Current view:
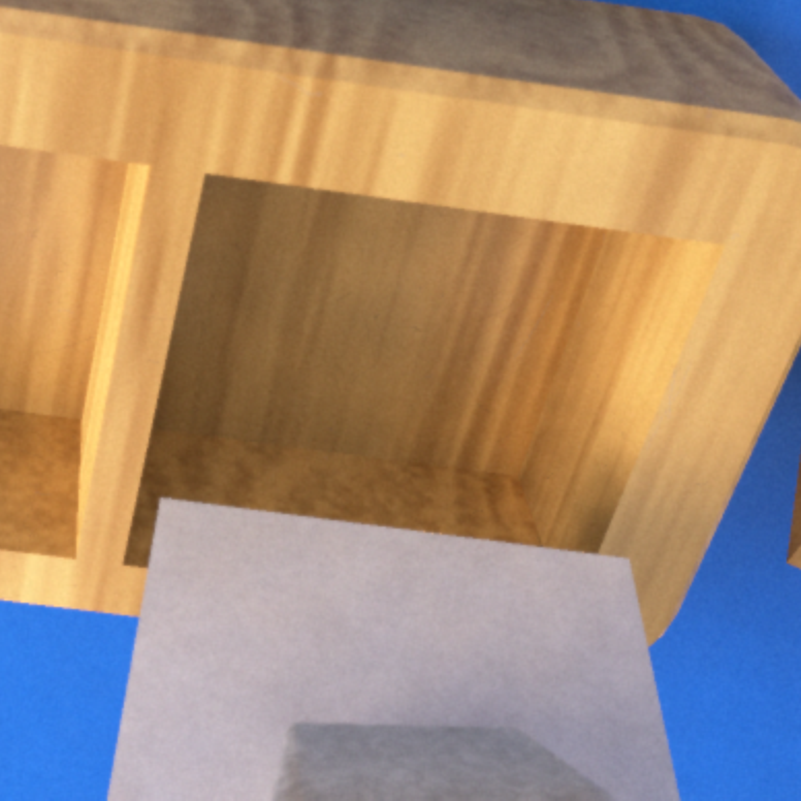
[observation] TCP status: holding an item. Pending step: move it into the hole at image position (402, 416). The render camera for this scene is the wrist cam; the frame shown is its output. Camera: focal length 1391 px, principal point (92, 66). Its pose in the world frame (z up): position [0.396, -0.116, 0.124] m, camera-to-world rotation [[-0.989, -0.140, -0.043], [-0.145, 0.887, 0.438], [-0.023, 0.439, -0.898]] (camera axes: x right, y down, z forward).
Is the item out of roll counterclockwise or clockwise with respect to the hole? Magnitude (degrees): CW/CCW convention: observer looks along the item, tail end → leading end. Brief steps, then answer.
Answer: Across its leading end, its midline runs from (166, 644) to (577, 704)
Matched to the hole, that would run from (169, 625) to (570, 723)
So it's rolled about 8° counterclockwise
Answer: 8° counterclockwise
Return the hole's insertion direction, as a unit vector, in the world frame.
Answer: [0.00, 0.00, -1.00]
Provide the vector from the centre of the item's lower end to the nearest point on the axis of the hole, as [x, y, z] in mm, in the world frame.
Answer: [0.3, -22.0, 0.0]
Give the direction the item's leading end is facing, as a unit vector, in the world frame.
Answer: [-0.14, -0.06, -0.99]
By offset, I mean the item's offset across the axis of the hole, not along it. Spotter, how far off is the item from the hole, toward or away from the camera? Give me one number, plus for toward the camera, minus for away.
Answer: -20.4 mm
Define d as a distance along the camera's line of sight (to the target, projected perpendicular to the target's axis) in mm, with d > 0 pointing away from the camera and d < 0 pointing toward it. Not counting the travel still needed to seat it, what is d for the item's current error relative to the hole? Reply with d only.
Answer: 20.4
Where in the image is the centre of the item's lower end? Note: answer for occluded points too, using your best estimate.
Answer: (367, 674)
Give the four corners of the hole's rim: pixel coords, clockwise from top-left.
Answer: (204, 173), (725, 245), (569, 621), (122, 565)
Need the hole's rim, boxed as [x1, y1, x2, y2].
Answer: [122, 173, 725, 621]
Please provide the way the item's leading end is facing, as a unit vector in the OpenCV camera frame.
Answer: [0.17, -0.46, 0.87]
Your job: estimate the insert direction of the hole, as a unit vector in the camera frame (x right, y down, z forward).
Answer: [0.02, -0.44, 0.90]
